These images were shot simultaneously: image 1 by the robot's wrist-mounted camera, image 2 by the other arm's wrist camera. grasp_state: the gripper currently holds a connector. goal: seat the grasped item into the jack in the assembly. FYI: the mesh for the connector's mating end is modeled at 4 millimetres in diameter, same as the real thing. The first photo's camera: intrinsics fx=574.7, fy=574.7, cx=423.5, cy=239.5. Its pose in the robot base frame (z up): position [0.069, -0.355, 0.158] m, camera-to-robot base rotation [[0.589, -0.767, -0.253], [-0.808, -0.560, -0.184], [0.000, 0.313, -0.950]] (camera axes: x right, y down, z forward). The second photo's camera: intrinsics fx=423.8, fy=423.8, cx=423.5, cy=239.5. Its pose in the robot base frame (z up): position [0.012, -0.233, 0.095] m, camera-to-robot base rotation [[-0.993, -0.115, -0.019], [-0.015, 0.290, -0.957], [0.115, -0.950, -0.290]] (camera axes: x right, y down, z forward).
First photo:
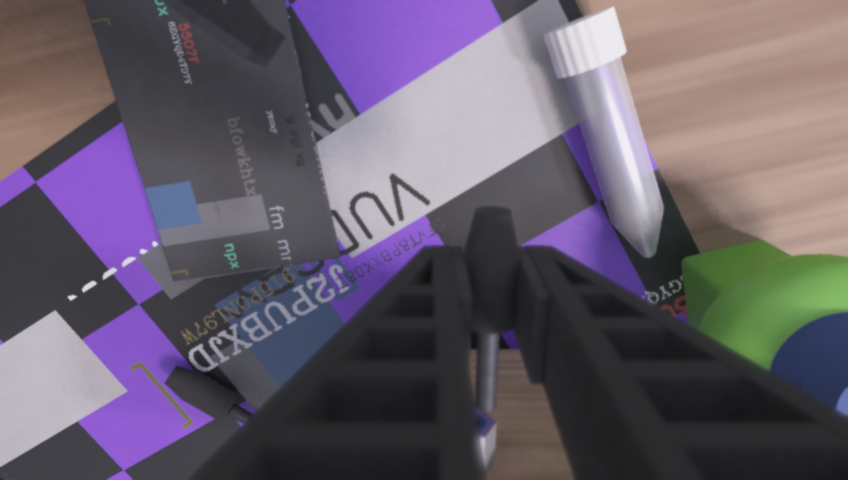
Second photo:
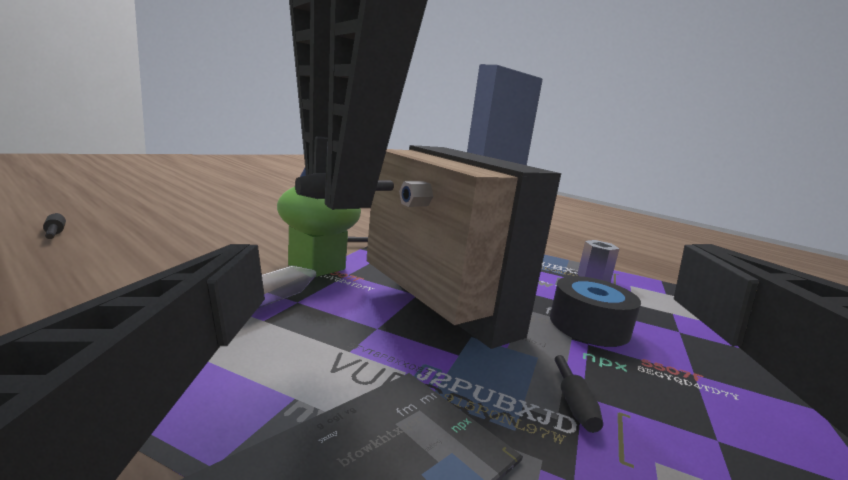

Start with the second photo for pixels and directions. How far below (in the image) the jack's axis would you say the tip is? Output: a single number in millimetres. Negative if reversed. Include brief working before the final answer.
Tip at (392, 185), jack at (406, 194)
Gap along the axis ≈ 5.2 mm
Pushed straight in, it lands at (403, 185)
Its miss has a component of 8.4 px toward the top of the picture
Scale that way ≈ 2.47 px/mm
Offset = 8.4 / 2.47 = 3.4 mm
So: -3.4
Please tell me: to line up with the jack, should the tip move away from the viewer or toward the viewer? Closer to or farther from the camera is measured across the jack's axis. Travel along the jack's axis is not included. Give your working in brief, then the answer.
The second photo: tip at (392, 185), jack at (406, 194)
The first photo: tip at (485, 408), jack at (468, 422)
Let g be the gap along the axis, d the offset away from the second photo's camera, and s the offset downward in the second photo
s ≈ -3.4 mm
In the second photo it looks 5.4 mm out along the axis: 0.84 g + 0.55 d + 0.01 s = 5.4
In the first photo it looks 3.0 mm across the axis (right is positive): 0.95 d - 0.31 s = 3.0
Solving: g = 5.1 mm, d = 2.0 mm
So: toward
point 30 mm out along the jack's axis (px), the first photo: (472, 280)
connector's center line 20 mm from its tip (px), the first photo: (489, 311)
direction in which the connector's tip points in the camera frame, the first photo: [0.00, 0.95, 0.31]
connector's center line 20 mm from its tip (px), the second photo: (346, 186)
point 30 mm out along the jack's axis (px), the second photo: (337, 195)
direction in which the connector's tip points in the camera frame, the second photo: [0.81, -0.08, 0.58]
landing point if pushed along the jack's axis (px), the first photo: (484, 431)
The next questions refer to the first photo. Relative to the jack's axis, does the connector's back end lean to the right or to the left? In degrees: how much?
0°
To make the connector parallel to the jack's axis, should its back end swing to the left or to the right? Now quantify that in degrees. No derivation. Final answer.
0°
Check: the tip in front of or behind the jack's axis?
in front
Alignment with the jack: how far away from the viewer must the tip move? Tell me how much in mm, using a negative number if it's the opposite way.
2.6
